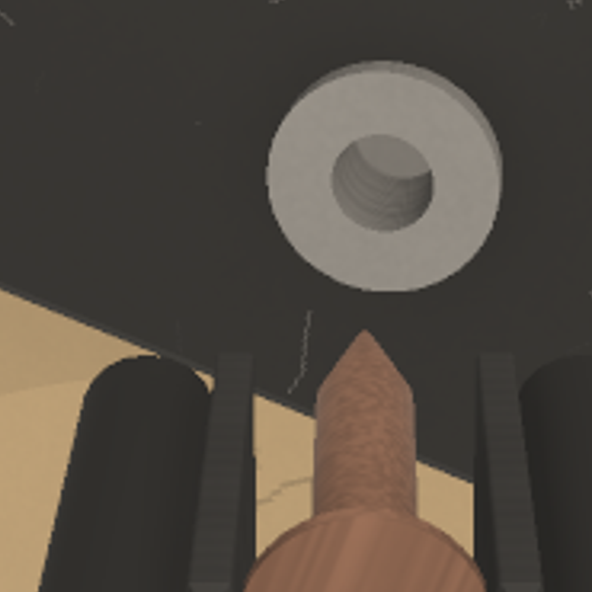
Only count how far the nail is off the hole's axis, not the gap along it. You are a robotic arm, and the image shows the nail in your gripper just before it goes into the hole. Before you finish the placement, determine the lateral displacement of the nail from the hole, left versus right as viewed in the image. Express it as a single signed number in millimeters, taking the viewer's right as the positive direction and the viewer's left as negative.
+2 mm

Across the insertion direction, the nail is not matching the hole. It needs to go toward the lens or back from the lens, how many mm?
Toward the lens, 3 mm.

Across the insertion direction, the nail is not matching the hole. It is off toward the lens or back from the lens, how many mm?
Back from the lens, 3 mm.

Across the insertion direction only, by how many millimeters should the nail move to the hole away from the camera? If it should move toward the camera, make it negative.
-3 mm

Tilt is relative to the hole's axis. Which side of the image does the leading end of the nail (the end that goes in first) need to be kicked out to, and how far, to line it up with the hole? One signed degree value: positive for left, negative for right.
-9°

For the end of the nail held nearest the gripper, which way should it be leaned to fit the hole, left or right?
left

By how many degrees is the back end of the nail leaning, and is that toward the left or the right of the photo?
9°, toward the right.
